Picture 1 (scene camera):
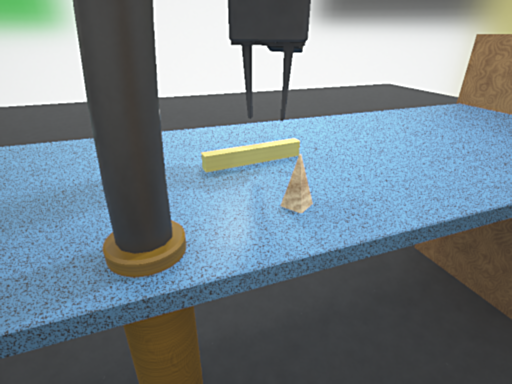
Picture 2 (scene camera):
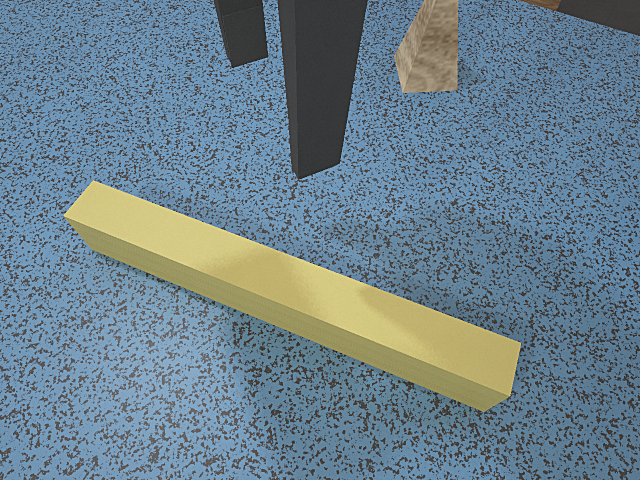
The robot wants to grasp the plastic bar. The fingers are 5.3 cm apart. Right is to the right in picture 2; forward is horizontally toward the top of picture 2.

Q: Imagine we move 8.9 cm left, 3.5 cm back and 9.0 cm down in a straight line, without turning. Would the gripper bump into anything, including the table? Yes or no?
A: Yes
